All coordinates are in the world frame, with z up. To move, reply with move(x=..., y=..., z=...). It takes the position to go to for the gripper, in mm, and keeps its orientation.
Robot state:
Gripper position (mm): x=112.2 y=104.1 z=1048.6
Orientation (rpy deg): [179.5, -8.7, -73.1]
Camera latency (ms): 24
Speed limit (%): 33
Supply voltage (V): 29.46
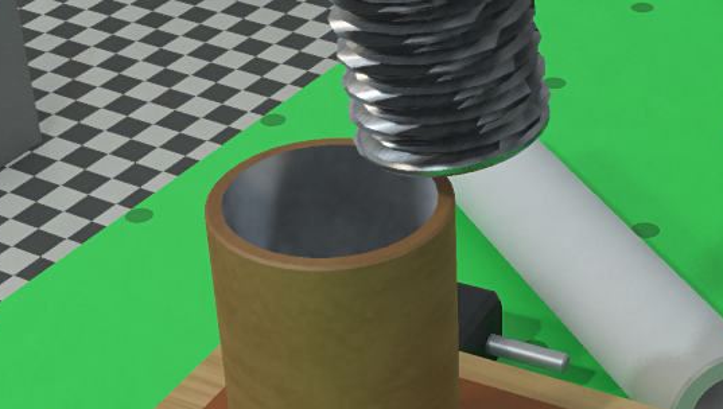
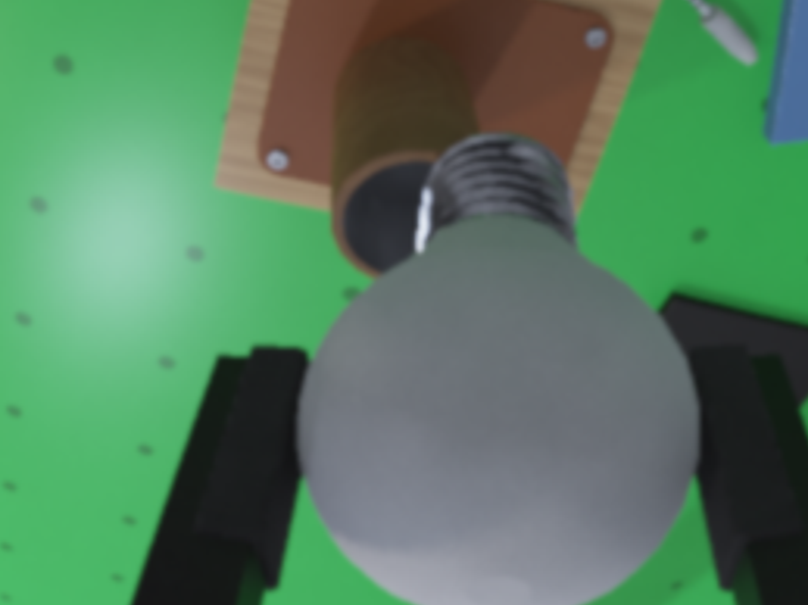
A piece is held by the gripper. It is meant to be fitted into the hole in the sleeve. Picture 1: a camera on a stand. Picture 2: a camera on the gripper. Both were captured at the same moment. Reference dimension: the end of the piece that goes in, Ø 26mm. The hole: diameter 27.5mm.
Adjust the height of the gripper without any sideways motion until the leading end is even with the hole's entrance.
move(x=112.2, y=104.1, z=1043.1)
